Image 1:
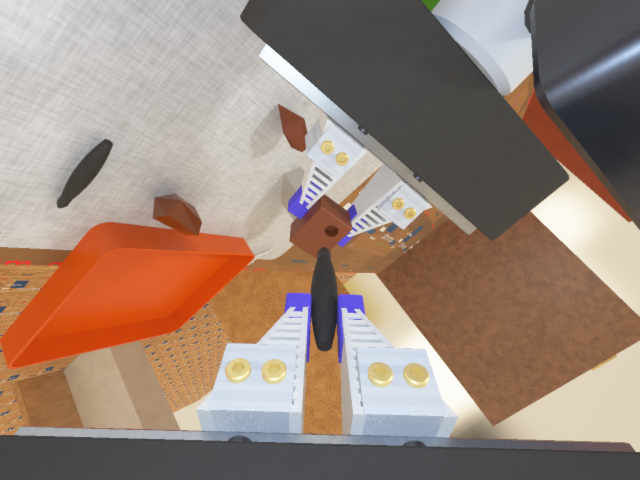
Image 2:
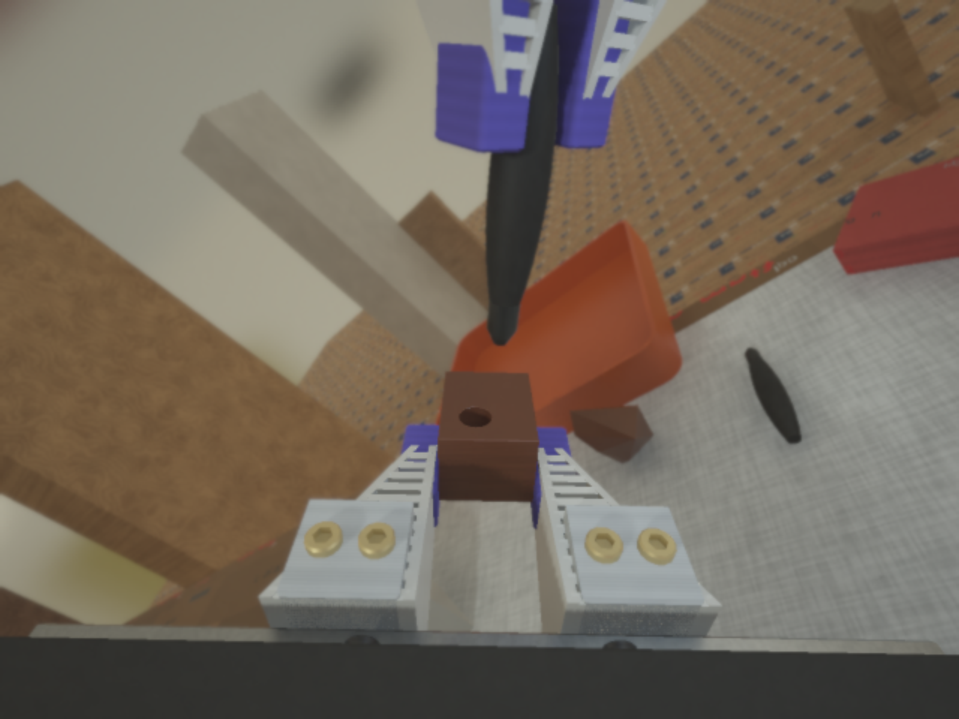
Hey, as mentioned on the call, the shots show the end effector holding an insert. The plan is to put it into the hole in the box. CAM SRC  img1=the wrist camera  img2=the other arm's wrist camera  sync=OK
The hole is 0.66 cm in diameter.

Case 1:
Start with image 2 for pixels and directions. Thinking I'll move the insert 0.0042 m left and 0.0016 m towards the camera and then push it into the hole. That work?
No. Tilt the insert's back end 3 degrees left, pivoting on its tip. Then make that move, and guide it straight in.
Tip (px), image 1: x=323, y=249
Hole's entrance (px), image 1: x=331, y=231
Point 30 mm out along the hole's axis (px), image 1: x=335, y=272
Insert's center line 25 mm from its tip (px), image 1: x=324, y=287
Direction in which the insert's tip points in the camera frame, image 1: [0.01, -0.53, 0.85]
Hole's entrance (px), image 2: x=475, y=416
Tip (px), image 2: x=499, y=342
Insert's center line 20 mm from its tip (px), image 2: x=512, y=239
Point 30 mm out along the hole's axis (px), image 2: x=479, y=276
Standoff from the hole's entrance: 0.0163 m
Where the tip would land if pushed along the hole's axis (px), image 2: x=496, y=412
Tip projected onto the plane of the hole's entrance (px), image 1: x=322, y=228
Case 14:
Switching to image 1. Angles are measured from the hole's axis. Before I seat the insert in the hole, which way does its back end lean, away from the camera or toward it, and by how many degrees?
Toward the camera, by 3 degrees.
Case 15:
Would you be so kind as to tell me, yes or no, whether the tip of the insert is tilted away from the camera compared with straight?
Yes
